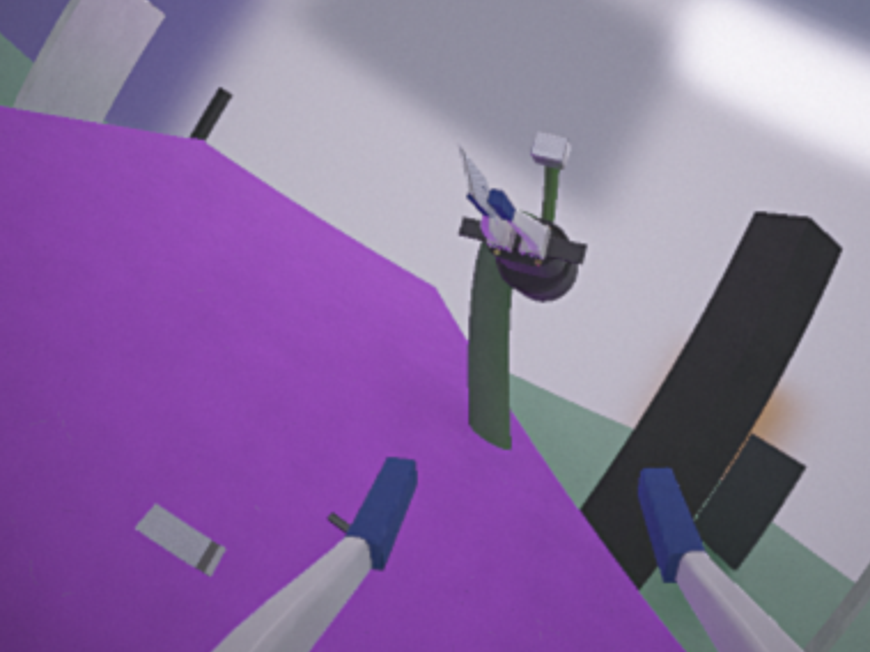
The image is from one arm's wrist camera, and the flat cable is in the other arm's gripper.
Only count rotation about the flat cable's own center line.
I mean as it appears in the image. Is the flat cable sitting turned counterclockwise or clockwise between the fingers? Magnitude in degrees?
counterclockwise, 31°
